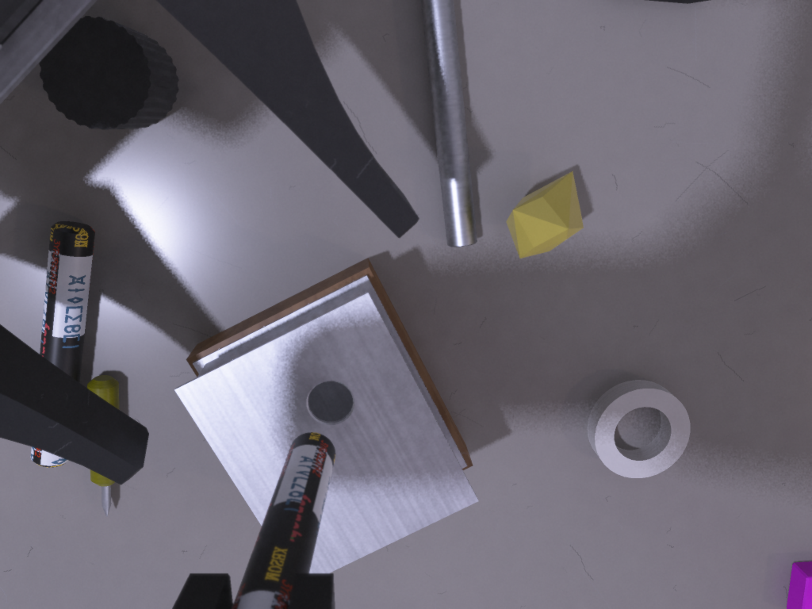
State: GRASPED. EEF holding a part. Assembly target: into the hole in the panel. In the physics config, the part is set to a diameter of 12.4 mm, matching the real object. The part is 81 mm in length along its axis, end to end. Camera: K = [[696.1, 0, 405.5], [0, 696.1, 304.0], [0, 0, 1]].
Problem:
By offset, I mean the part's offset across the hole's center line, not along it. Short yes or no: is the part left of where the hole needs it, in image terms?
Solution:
Yes
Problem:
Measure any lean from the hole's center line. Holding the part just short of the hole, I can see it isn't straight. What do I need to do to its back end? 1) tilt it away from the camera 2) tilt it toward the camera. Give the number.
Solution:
2
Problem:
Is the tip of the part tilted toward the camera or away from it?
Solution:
toward
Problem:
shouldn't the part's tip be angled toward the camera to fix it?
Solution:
no
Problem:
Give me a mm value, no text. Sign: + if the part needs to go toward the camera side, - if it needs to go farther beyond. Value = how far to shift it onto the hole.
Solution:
9.0
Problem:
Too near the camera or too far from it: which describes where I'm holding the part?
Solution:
Too far from it.
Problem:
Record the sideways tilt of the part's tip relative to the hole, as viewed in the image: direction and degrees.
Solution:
Right, 5°
